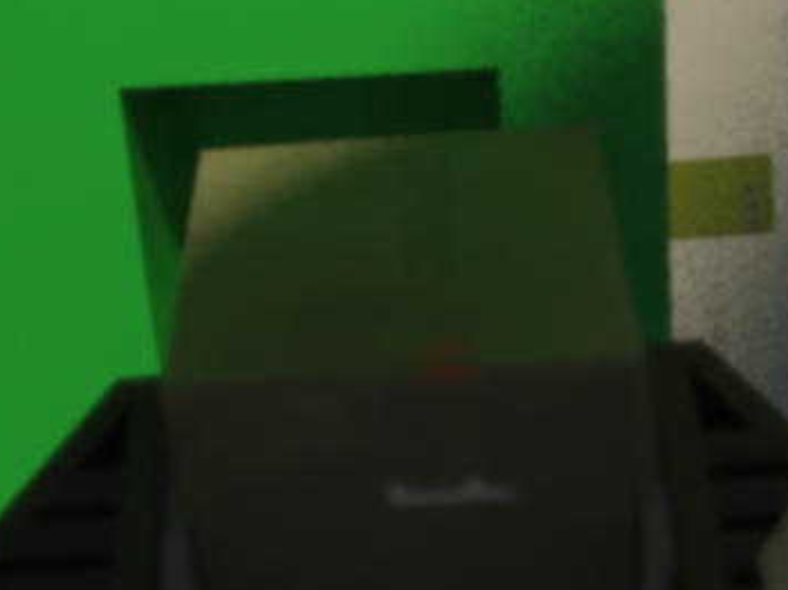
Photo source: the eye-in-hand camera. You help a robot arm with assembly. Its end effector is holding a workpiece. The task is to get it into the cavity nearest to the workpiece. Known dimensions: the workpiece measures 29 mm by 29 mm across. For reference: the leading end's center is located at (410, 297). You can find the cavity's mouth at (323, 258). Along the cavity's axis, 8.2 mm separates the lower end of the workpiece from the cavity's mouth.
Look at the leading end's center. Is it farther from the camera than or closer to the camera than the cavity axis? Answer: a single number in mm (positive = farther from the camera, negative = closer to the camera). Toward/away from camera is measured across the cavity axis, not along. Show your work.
Leading end at (410, 297), cavity at (323, 258)
Gap along the axis ≈ 8.2 mm
Pushed straight in, it lands at (419, 259)
Its miss has a component of 26.2 px closer to the camera
Scale that way ≈ 11.15 px/mm
Offset = 26.2 / 11.15 = 2.3 mm
Answer: -2.3
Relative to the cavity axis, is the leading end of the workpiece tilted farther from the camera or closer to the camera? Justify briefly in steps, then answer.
Leading end at (410, 297)
30 mm back along its center line: (416, 543)
If it were straight, that would be at (367, 477)
The difference has a component of 53.5 px farther from the camera
At about 13.52 px/mm, that's 53.5 / 13.52 = 4.0 mm
Its tail end leans asin(4.0 / 30) = 8° that way, so its leading end points closer to the camera
Answer: Closer
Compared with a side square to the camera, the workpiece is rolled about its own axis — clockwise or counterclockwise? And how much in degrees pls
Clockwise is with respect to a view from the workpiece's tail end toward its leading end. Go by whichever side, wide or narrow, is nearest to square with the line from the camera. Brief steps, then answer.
Across its leading end, its midline runs from (237, 309) to (585, 285)
Square to the camera, that would run from (236, 301) to (585, 292)
So it's rolled about 3° counterclockwise
Answer: 3° counterclockwise
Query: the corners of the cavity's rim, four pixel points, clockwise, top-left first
(117, 88), (499, 66), (518, 419), (167, 428)
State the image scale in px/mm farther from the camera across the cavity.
11.1
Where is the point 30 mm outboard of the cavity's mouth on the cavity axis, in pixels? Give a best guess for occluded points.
(265, 417)
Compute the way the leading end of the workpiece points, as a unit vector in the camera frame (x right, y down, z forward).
[0.02, -0.56, 0.83]
